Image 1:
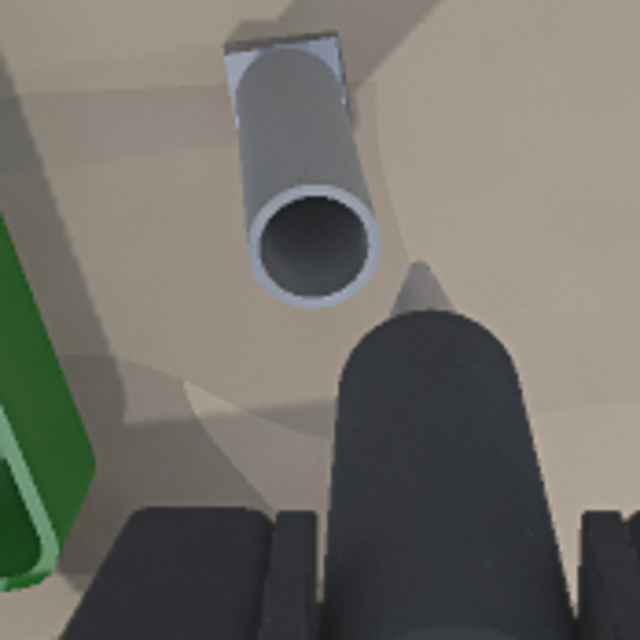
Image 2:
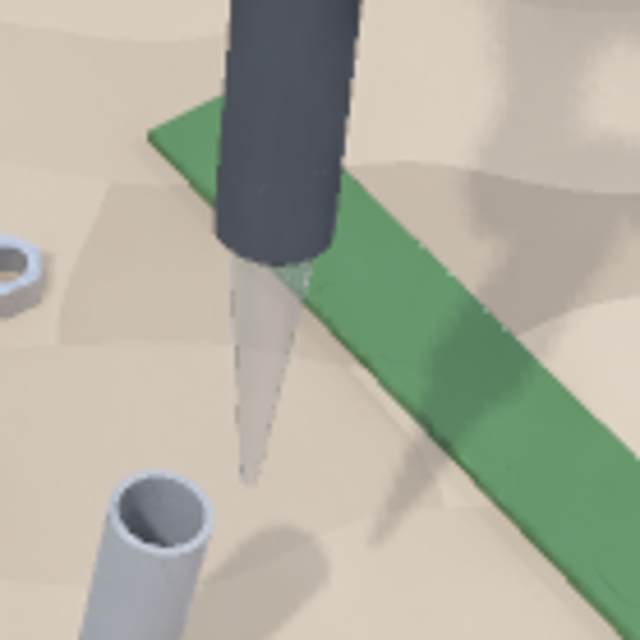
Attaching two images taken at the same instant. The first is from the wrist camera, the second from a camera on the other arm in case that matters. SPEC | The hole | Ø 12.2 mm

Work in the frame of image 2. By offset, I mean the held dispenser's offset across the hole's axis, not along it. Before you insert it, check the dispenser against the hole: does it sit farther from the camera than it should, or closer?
Farther
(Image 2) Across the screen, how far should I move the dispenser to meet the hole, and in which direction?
10.4 mm to the left
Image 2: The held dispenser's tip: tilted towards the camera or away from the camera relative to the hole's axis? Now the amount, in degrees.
8° towards
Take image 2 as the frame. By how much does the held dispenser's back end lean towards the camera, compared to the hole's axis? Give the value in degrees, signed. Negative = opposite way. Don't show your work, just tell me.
-8
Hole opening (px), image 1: (314, 247)
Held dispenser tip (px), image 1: (419, 271)
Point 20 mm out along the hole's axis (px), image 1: (327, 326)
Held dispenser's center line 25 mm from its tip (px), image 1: (424, 338)
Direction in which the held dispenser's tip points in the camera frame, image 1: [0.01, -0.30, 0.95]
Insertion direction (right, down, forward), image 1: [-0.09, -0.45, 0.89]
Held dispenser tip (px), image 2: (248, 481)
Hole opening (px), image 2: (161, 511)
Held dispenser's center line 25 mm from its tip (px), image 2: (263, 336)
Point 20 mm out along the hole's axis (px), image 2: (185, 418)
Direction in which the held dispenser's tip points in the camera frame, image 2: [-0.06, 0.74, 0.68]
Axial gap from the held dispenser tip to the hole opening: 0.0083 m
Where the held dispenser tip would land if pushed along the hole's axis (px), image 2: (238, 518)
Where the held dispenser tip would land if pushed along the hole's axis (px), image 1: (410, 240)
